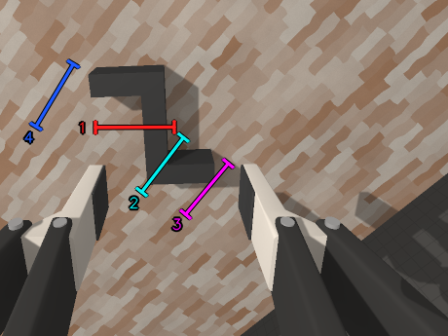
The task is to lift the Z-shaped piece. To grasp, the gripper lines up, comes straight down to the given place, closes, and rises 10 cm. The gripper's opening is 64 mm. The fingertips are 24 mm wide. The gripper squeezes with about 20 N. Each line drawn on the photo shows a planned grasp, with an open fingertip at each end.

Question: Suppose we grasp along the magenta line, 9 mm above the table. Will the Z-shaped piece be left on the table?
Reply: Yes
